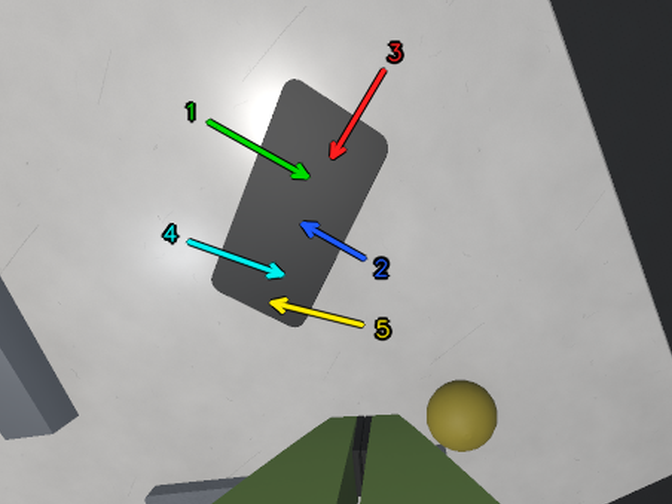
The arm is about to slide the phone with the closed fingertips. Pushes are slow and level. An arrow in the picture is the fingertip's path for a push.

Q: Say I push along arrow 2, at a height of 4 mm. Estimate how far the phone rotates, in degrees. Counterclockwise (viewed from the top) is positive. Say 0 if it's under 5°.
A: 0
